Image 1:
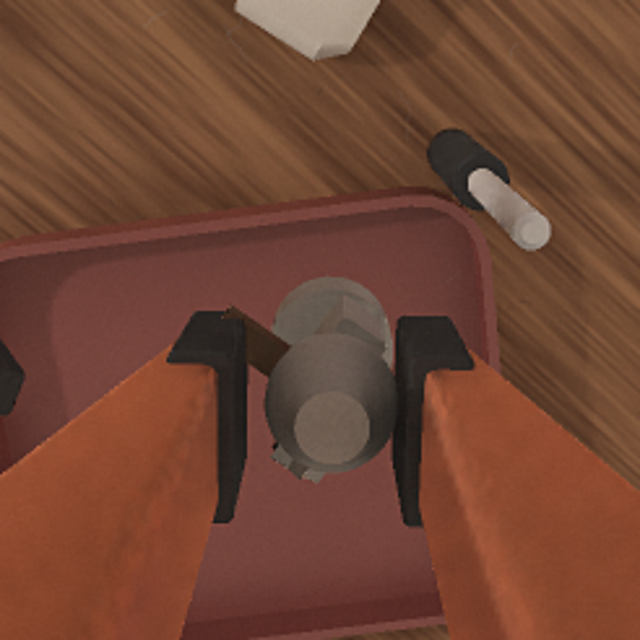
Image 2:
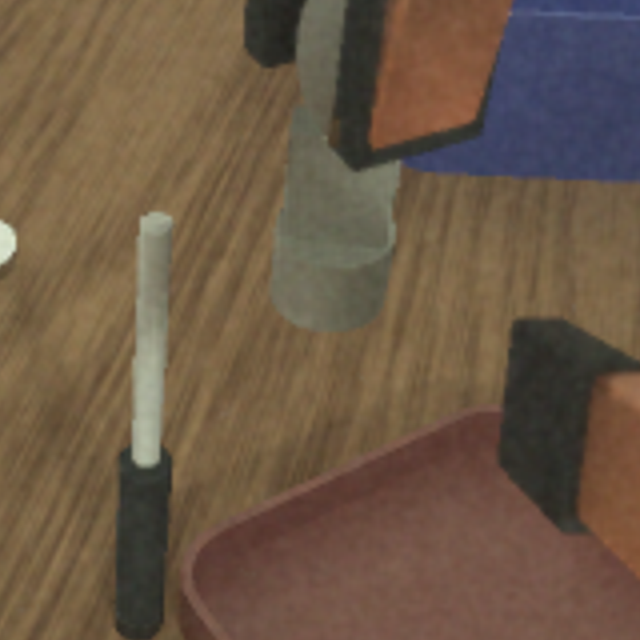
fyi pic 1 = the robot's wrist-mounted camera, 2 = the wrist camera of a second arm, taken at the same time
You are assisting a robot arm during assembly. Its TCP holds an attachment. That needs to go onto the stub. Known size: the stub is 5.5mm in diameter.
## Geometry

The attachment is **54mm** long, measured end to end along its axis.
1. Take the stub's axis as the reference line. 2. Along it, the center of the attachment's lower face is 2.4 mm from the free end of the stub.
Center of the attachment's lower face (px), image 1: [330, 334]
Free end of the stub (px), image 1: [533, 232]
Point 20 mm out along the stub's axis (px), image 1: [558, 257]
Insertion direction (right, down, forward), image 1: [-0.02, -0.34, 0.94]
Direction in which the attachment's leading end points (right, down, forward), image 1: [-0.01, -0.28, 0.96]
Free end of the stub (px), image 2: [156, 217]
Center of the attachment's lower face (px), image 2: [327, 294]
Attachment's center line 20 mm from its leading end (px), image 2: [340, 186]
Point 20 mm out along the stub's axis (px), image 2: [161, 110]
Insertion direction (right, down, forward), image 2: [-0.03, 0.67, 0.74]
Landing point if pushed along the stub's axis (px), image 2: [325, 306]
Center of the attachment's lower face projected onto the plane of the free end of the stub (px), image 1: [330, 330]
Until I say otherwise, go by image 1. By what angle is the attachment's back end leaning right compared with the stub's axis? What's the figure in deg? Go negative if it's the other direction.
-0.7
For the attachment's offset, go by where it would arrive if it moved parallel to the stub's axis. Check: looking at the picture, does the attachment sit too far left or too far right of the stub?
Too far left
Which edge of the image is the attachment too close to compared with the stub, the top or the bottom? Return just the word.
bottom
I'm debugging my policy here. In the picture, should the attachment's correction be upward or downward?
Upward
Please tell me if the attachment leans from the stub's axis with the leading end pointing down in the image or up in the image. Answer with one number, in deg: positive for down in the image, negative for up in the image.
+3.2
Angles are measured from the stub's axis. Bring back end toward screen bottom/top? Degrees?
Toward screen bottom, 3.2°
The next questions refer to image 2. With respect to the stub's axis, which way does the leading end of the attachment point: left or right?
Right
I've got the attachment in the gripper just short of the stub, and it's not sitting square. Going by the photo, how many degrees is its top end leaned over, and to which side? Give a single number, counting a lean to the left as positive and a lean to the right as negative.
2.4°
